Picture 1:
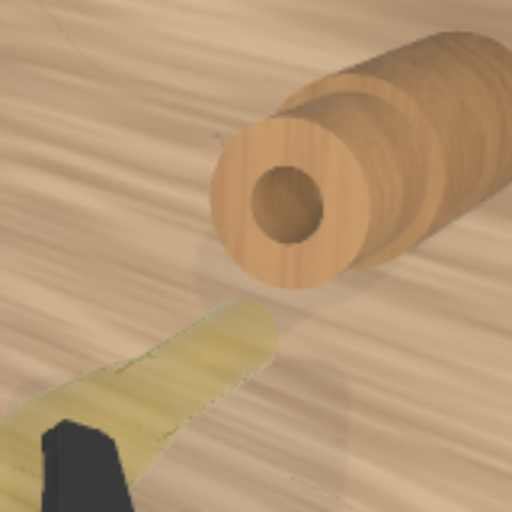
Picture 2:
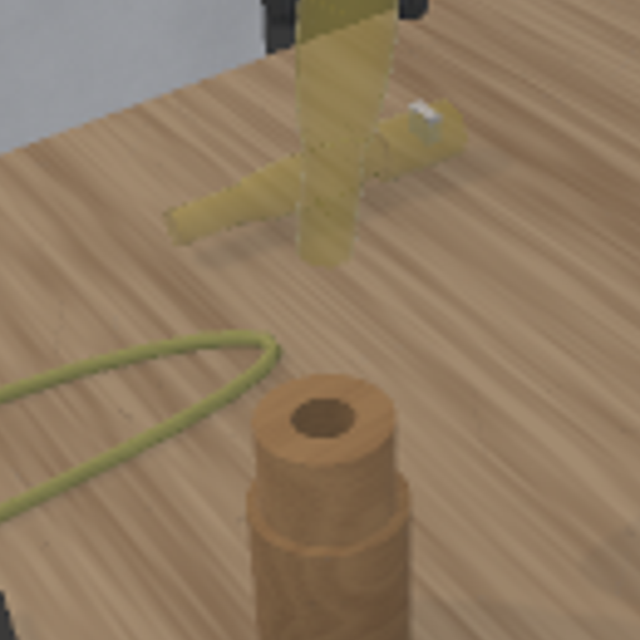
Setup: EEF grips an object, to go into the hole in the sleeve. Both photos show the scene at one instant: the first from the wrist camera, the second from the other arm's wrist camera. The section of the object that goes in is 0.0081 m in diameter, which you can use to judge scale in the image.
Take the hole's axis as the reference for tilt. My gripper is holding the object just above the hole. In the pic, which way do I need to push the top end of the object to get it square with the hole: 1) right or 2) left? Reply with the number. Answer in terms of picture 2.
2

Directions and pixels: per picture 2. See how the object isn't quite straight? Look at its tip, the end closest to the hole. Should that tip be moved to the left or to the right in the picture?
Right

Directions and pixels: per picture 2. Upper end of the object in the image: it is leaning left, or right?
right

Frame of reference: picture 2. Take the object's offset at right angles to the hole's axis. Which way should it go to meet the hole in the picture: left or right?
Left

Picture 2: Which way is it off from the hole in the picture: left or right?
Right

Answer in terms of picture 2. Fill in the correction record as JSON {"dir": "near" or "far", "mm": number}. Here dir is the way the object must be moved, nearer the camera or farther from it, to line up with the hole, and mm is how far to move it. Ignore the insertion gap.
{"dir": "near", "mm": 10.2}

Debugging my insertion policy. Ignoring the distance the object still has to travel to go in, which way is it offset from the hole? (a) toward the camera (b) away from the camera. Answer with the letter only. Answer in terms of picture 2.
b
